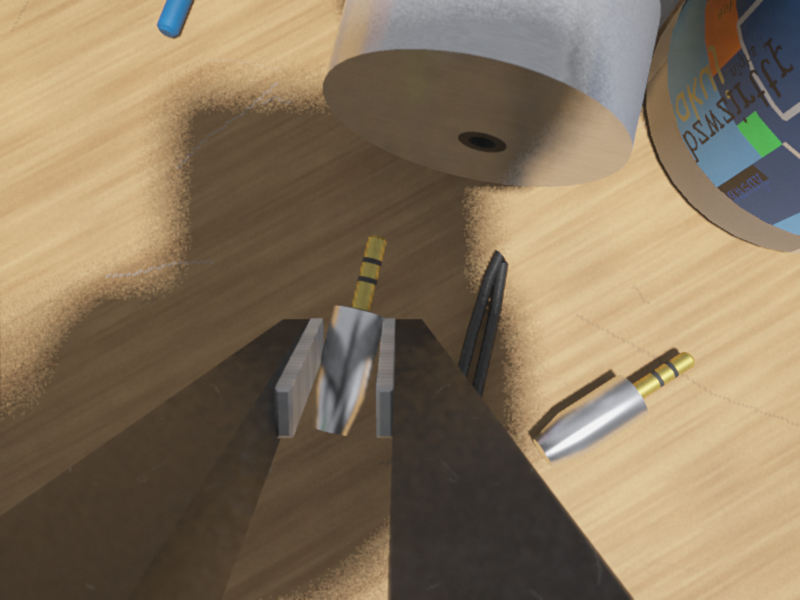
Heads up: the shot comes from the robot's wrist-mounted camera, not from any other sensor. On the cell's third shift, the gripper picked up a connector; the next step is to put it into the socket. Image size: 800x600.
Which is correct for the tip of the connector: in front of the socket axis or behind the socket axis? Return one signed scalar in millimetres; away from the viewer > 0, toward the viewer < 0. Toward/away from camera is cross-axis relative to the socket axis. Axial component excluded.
+22.6

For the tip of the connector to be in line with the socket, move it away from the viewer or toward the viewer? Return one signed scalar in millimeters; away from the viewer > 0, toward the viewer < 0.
-22.6

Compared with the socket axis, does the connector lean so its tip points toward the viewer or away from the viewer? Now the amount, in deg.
1° toward
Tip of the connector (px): (378, 237)
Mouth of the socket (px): (482, 142)
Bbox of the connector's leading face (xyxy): [371, 235, 384, 239]
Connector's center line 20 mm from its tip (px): (351, 345)
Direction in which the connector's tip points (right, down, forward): [0.23, -0.97, 0.11]
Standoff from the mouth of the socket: 13.4 mm
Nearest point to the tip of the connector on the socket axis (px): (462, 226)
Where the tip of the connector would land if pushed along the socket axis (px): (395, 167)
